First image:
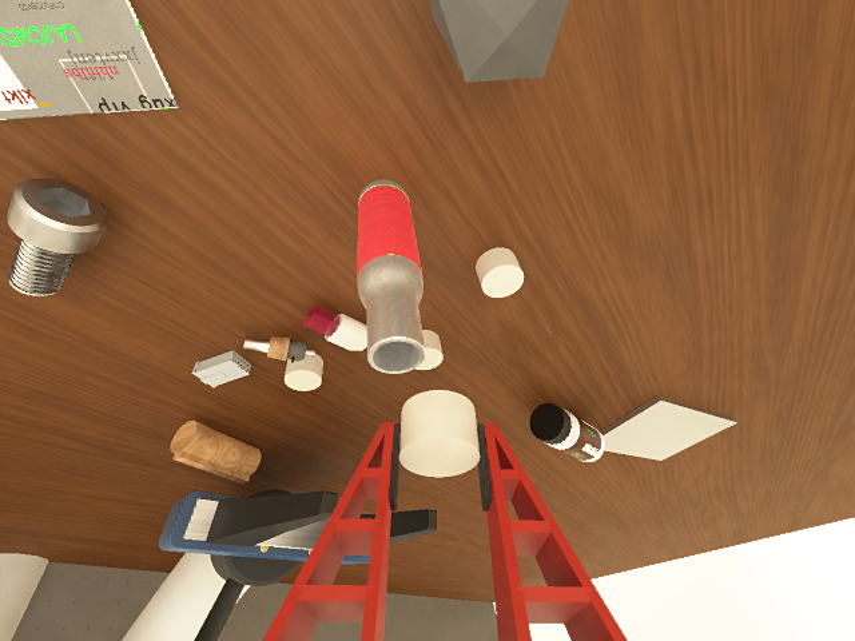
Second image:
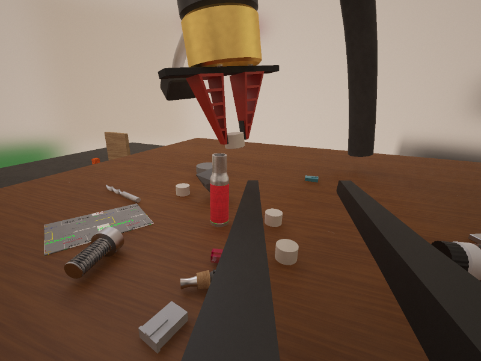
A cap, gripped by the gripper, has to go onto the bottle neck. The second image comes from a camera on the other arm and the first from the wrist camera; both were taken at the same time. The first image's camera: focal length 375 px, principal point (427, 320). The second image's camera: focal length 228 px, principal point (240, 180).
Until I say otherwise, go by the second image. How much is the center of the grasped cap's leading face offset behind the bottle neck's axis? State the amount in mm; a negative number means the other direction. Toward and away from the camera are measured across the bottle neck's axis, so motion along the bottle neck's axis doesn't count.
-6

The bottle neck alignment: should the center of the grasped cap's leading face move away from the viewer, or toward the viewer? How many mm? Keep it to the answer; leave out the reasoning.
away, 6 mm

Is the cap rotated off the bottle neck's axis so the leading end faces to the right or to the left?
right

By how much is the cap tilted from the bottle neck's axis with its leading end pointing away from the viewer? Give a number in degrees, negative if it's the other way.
0

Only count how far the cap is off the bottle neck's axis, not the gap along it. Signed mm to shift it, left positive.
17 mm

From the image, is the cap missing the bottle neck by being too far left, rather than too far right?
No
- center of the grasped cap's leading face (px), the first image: (438, 411)
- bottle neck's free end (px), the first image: (396, 357)
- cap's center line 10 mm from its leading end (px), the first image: (439, 443)
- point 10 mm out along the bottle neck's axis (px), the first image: (399, 387)
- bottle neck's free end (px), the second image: (219, 154)
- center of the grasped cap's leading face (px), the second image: (235, 146)
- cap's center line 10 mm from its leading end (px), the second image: (234, 137)
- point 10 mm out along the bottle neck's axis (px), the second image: (219, 145)
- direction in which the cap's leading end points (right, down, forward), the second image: [0.11, 0.94, 0.33]
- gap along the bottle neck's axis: 10 mm
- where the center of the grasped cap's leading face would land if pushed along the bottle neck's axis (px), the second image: (234, 156)
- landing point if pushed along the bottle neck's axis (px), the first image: (433, 382)

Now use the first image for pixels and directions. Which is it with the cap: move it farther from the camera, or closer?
Move it closer to the camera, 15 mm.
